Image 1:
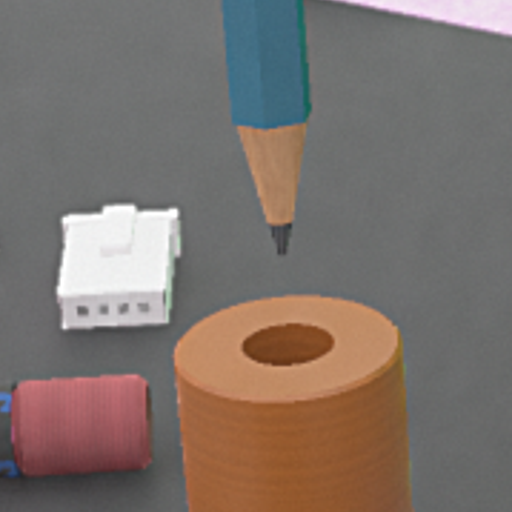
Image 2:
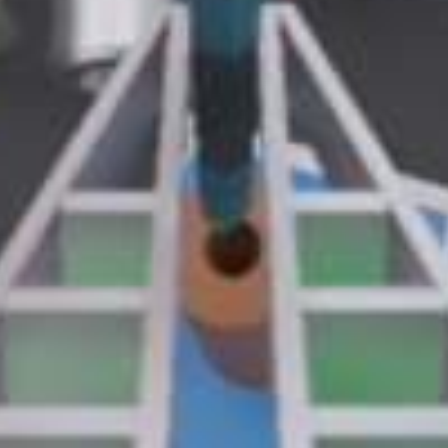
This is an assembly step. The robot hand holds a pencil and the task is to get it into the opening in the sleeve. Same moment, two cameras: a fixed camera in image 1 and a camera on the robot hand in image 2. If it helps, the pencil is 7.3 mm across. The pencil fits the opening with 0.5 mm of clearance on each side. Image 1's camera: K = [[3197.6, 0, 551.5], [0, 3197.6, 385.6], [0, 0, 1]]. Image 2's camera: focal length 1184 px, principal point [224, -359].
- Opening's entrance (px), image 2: [232, 246]
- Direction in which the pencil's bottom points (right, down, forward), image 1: [0.04, 0.93, 0.37]
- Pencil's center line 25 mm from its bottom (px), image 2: [223, 165]
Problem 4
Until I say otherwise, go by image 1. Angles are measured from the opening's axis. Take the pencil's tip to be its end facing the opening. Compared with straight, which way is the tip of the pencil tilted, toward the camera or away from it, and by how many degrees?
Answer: Toward the camera, 6°
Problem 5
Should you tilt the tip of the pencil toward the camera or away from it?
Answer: away
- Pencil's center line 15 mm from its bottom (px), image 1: [269, 88]
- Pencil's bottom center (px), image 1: [282, 254]
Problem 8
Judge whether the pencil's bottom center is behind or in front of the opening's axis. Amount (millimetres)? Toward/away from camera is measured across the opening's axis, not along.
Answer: 0 mm
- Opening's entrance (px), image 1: [288, 344]
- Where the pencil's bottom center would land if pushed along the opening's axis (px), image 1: [289, 346]
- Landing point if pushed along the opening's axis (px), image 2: [230, 247]
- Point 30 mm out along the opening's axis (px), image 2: [209, 173]
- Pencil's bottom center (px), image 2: [223, 228]
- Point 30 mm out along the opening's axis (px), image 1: [263, 25]
